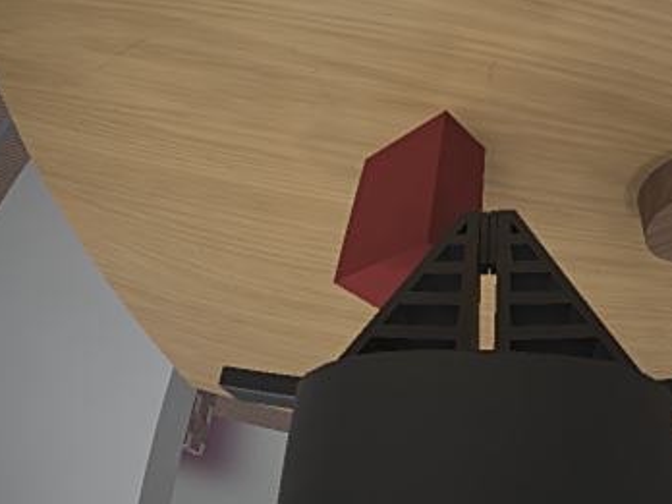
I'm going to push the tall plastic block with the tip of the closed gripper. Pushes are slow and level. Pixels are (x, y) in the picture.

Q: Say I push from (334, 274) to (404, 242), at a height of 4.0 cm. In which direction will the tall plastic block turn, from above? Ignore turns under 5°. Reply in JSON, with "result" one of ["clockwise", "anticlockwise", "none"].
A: {"result": "anticlockwise"}
